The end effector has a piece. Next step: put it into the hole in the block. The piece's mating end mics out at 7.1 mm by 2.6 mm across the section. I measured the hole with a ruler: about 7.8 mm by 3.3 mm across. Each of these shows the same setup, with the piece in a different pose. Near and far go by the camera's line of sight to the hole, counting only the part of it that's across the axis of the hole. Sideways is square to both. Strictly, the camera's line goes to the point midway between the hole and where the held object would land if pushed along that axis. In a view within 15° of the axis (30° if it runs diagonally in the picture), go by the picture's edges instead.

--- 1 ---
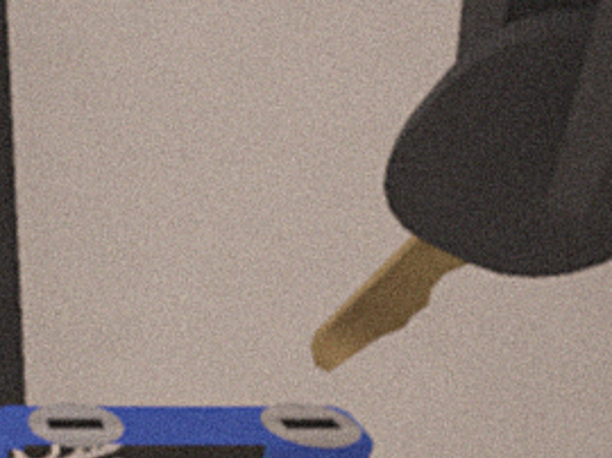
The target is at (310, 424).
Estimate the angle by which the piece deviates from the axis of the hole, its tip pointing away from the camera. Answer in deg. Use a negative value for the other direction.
28
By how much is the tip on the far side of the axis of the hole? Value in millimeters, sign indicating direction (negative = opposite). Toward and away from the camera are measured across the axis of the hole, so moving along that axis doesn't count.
1.3

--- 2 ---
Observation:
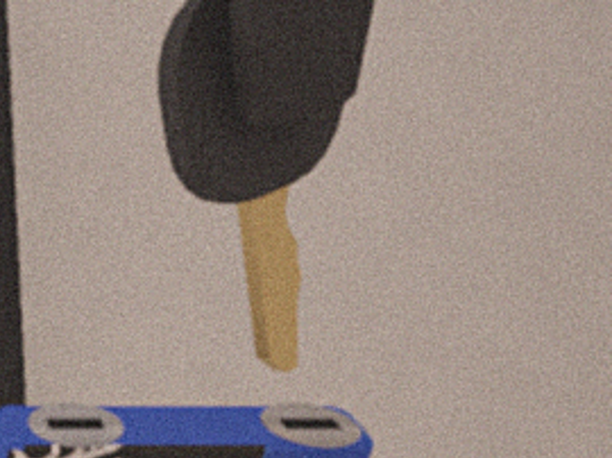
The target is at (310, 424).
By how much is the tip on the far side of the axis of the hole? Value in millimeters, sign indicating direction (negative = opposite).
3.3

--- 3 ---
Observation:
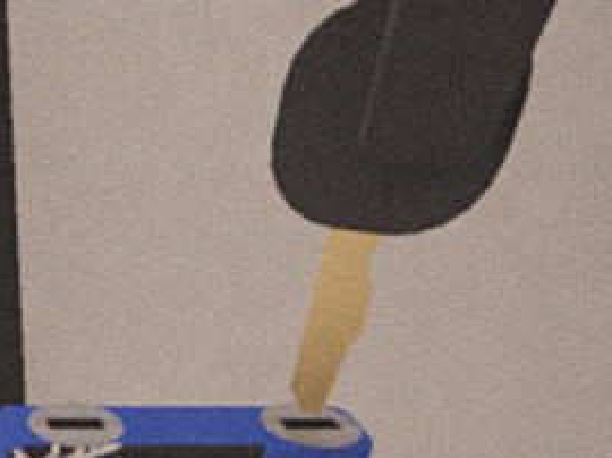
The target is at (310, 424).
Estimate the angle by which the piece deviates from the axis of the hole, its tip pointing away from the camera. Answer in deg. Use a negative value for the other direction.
-1
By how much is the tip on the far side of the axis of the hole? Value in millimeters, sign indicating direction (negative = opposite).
0.1

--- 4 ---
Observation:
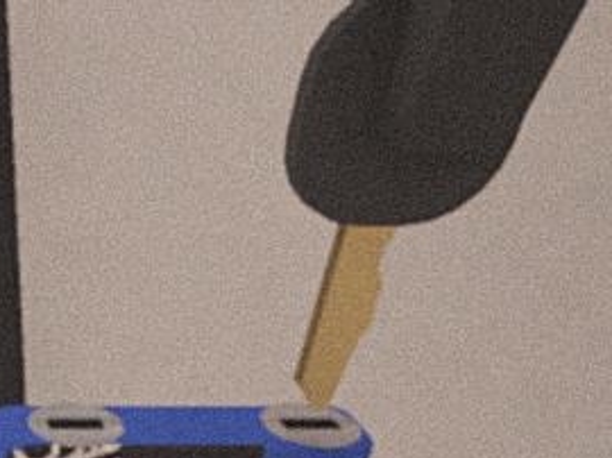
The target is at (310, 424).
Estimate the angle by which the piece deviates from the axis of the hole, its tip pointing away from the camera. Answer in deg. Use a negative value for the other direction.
0
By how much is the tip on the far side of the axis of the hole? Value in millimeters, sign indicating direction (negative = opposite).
0.0

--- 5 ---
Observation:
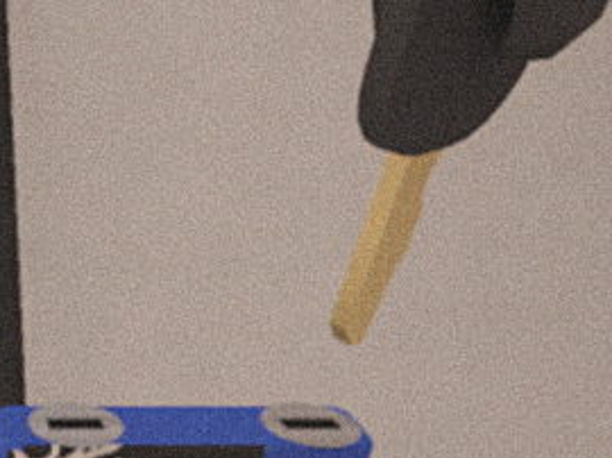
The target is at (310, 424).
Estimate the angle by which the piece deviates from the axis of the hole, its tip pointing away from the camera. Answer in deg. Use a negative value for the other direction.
6
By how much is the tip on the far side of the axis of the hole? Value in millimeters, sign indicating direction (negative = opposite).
0.8

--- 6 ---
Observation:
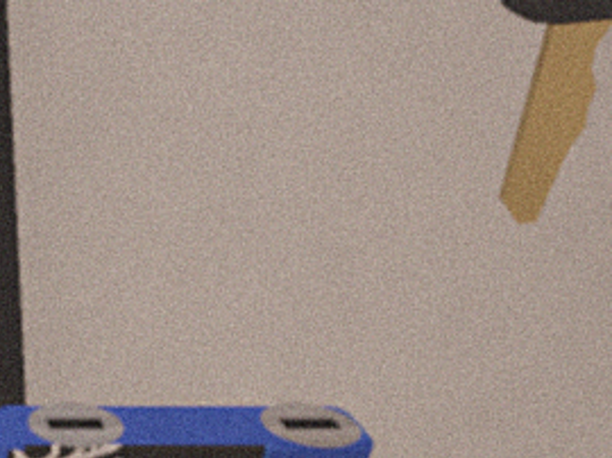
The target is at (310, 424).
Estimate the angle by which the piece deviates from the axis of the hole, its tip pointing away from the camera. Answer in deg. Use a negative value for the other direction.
7
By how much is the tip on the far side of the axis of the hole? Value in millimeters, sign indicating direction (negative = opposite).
28.1

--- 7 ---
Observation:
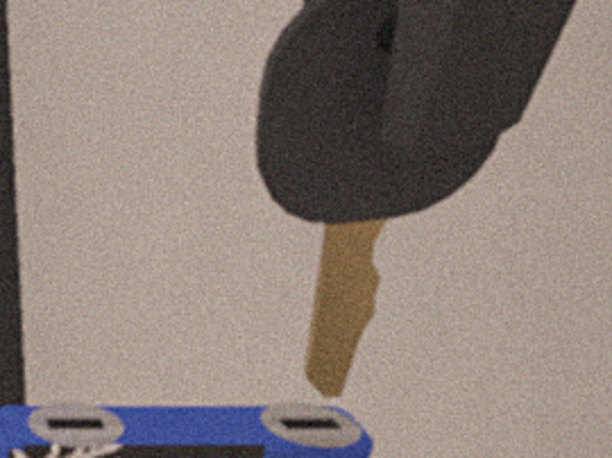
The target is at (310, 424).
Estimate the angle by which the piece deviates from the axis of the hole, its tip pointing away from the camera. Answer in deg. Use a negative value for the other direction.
9

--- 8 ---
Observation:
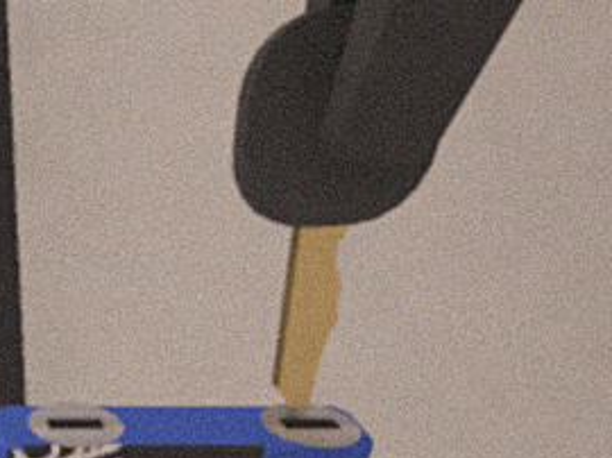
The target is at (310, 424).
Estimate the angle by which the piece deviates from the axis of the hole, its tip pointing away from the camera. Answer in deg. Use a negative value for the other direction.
-7
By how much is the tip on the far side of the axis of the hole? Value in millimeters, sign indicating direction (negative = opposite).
4.0
